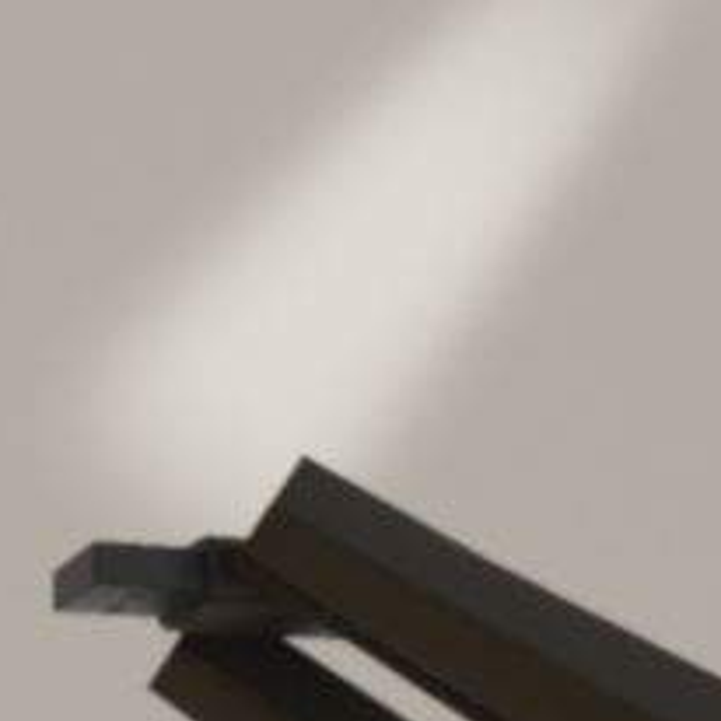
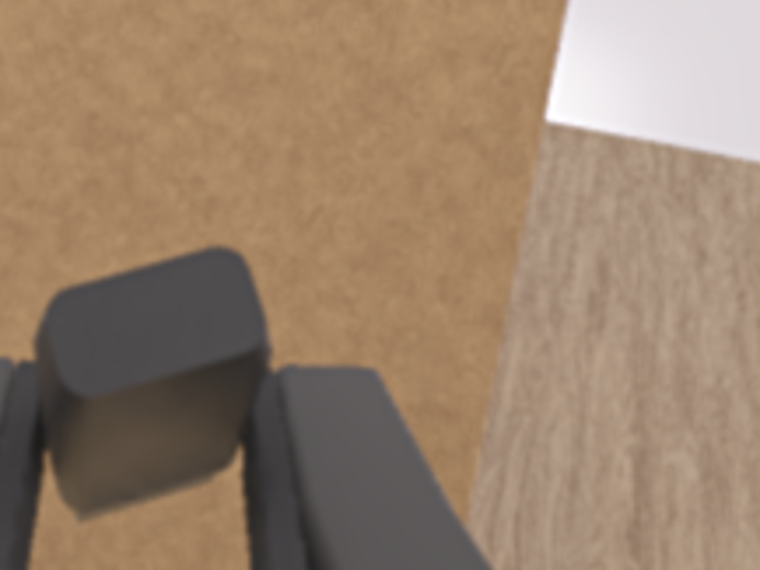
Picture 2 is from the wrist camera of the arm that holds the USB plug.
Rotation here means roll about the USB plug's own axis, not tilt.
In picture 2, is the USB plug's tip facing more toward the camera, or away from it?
away
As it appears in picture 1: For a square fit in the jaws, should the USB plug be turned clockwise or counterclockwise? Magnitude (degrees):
counterclockwise, 19 degrees
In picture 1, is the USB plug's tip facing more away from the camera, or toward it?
toward
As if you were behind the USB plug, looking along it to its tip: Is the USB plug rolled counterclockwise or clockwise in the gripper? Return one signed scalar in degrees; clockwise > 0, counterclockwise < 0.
-19
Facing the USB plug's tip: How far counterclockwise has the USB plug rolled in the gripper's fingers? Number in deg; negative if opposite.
-19
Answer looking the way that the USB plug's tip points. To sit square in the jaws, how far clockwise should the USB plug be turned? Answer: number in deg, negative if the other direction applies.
19
